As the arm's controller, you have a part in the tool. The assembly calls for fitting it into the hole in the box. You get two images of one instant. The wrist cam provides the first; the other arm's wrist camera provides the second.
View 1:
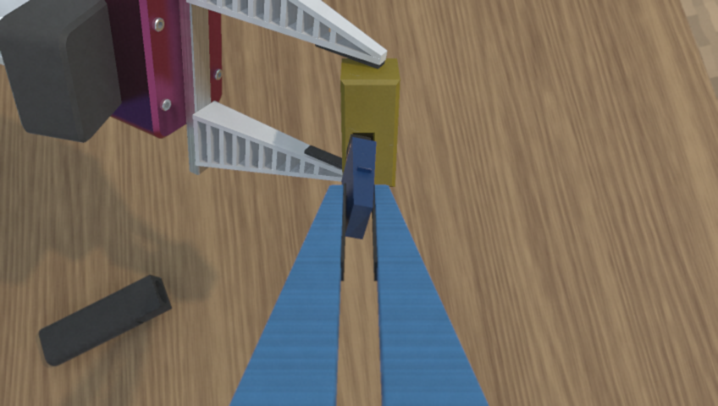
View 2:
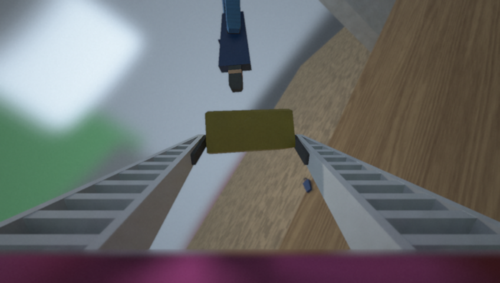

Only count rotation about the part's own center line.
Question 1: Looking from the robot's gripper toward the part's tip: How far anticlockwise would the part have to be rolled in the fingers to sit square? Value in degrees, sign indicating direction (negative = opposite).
13
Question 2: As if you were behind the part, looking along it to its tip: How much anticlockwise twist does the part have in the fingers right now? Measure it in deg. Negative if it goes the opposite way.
-13
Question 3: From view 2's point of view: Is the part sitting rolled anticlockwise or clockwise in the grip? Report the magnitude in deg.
13° anticlockwise
